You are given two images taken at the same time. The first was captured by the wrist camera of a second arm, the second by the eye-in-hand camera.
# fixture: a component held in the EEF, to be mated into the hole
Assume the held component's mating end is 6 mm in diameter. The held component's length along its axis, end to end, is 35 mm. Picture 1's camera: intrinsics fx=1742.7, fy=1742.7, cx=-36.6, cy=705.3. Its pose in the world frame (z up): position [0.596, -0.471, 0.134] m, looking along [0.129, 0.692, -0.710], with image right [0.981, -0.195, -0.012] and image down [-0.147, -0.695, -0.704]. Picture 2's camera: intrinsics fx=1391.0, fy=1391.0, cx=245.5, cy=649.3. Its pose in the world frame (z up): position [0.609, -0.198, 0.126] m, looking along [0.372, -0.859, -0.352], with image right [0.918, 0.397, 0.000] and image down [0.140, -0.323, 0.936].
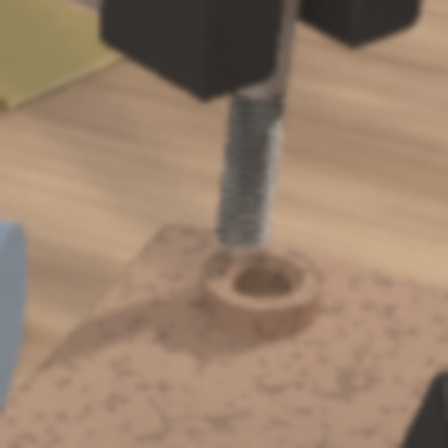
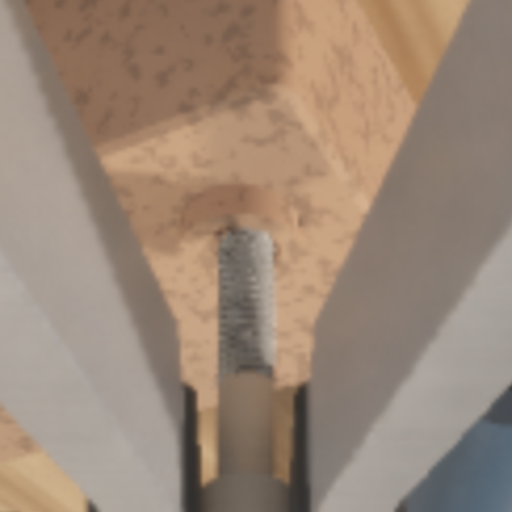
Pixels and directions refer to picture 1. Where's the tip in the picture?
(242, 238)

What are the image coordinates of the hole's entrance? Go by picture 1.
(262, 275)

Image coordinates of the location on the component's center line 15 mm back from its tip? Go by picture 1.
(257, 107)

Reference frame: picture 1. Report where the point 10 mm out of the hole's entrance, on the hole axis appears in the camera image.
(272, 191)

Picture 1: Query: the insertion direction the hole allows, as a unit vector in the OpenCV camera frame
[0.01, 0.70, 0.71]

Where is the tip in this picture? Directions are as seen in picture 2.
(246, 243)

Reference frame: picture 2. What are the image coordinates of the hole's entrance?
(238, 253)

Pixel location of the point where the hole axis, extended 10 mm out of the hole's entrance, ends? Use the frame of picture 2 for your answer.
(238, 331)

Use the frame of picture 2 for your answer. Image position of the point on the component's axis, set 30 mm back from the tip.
(246, 498)

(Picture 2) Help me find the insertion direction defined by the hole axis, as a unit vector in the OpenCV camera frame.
[0.00, -0.94, 0.35]

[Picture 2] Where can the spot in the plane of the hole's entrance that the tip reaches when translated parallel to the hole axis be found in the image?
(246, 226)

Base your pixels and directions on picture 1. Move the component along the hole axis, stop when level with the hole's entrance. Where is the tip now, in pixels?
(240, 255)

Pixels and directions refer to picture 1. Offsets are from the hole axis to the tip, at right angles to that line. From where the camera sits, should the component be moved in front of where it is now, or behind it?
in front

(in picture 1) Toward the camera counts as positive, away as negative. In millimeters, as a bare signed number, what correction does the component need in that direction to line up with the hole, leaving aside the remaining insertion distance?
3.8

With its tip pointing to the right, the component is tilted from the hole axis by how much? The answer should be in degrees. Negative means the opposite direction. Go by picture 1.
0

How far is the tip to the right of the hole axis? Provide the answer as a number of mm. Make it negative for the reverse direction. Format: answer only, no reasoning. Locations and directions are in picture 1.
-2.6
